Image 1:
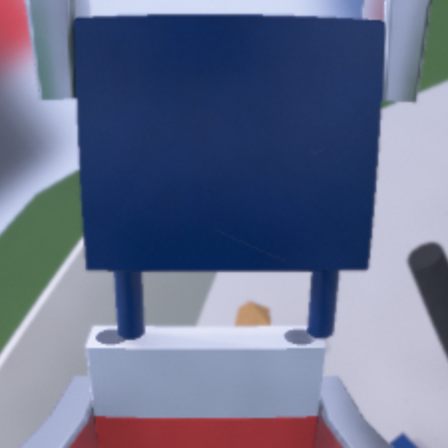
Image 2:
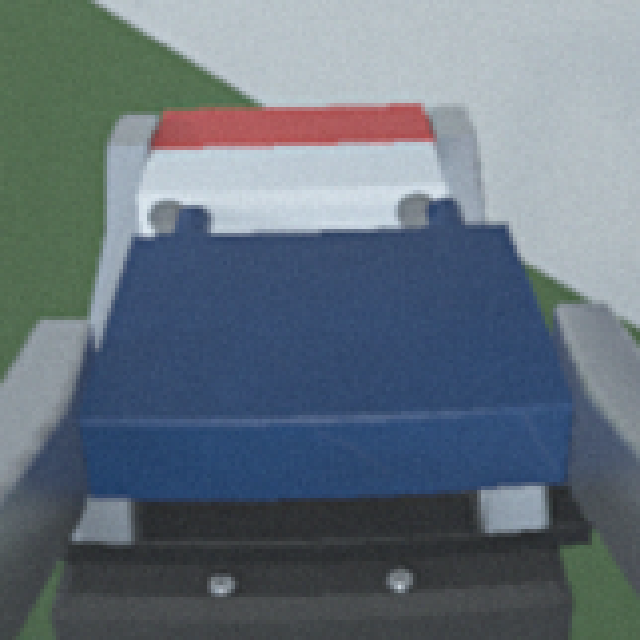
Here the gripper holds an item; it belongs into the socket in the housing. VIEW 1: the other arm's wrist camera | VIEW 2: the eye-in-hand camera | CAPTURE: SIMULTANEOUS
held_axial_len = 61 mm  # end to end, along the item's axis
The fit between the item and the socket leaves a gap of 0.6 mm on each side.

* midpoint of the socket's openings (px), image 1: (206, 337)
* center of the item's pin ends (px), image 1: (226, 335)
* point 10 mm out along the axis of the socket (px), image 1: (206, 292)
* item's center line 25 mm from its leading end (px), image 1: (228, 216)
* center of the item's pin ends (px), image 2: (319, 215)
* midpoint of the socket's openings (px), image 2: (292, 215)
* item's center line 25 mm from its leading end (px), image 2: (322, 295)
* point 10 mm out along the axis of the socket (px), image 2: (292, 245)
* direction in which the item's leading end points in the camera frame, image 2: [-0.02, -0.28, 0.96]
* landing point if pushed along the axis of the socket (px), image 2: (319, 214)
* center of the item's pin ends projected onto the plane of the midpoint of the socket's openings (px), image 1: (226, 337)

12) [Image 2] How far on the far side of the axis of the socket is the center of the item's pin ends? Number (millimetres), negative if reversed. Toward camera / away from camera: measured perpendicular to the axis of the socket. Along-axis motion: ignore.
-0.2

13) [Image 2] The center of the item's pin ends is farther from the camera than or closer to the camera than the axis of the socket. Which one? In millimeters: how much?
0.2 mm closer

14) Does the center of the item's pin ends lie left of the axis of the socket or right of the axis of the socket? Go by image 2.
right

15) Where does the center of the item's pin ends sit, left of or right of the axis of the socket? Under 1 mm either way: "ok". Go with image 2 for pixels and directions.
right

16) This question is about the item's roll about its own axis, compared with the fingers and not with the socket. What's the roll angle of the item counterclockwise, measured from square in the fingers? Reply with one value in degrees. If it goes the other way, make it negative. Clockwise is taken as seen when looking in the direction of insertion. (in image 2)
0

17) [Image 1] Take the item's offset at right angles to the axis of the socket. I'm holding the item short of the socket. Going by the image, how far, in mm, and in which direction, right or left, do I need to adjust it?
4.1 mm, left

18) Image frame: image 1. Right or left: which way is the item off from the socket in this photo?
It's off to the right.
